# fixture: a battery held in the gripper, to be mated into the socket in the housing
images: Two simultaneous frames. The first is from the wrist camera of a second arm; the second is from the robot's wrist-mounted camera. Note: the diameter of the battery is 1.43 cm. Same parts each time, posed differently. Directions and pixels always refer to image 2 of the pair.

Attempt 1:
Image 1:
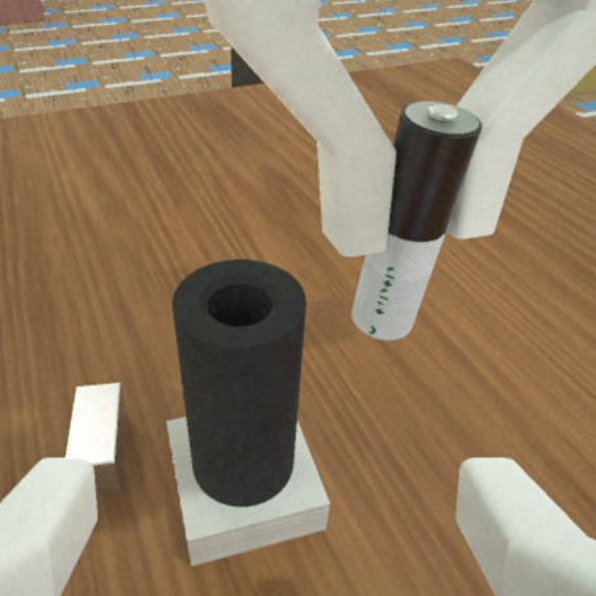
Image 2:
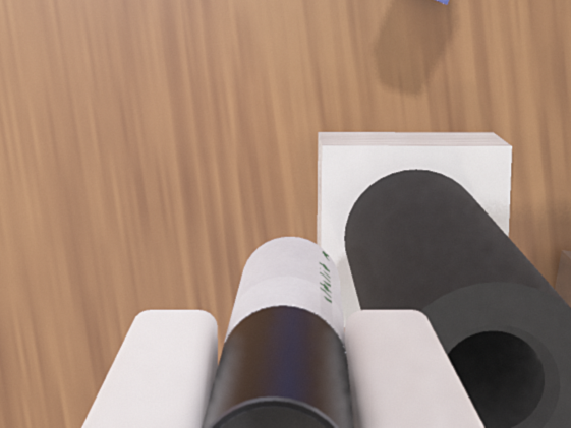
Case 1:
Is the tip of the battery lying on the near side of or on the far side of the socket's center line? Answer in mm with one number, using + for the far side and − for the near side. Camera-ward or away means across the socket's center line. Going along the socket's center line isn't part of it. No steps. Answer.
-24.9
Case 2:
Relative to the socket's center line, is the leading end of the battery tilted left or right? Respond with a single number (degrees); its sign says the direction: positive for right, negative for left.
2
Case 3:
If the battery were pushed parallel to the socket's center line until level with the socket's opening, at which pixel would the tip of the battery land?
[290, 282]
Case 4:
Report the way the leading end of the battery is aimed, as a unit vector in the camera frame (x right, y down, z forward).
[0.05, -0.06, 1.00]

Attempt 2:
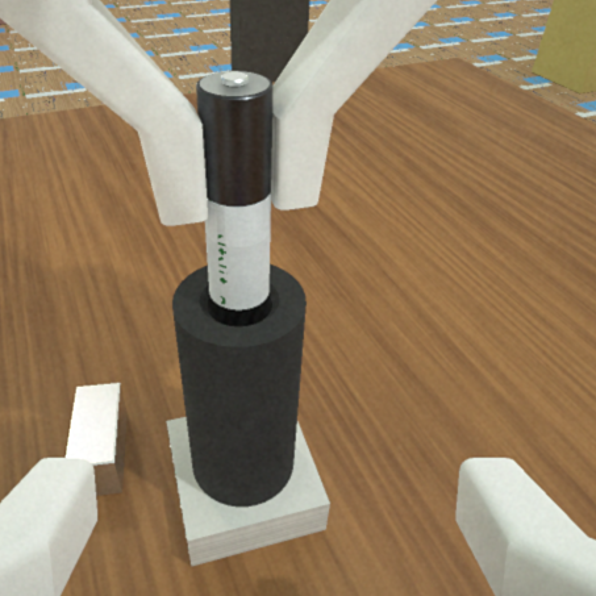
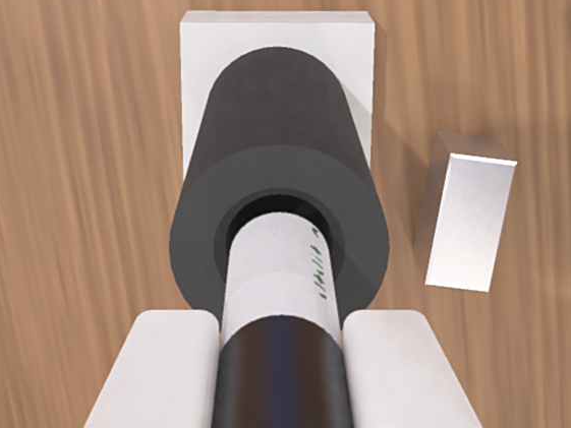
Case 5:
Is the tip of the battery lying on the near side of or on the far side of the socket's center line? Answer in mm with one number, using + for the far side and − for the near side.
0.0
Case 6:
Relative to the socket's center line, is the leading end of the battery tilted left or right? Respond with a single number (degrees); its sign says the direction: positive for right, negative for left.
0
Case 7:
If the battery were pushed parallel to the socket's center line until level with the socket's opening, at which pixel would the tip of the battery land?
[279, 249]
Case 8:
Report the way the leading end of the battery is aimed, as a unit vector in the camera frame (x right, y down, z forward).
[0.00, -0.23, 0.97]
